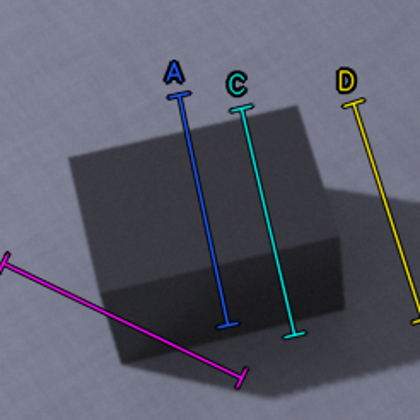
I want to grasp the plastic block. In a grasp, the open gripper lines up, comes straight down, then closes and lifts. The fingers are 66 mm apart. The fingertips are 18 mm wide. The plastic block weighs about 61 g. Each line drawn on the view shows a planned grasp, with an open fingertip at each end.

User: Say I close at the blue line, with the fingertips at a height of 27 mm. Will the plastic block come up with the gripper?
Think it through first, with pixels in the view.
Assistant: Open fingertips: [179, 95] and [227, 325]
Way in: clear.
The fingers overlap it by 5 mm from their tips.
Width at the pads: 38 mm
Once gripped, the pads press on it head-on.
Weight: about 61 g
Center of mass: [209, 235], 0 mm horizontally from the middle of where it's gripped
The pads can hold that.
Answer: Yes
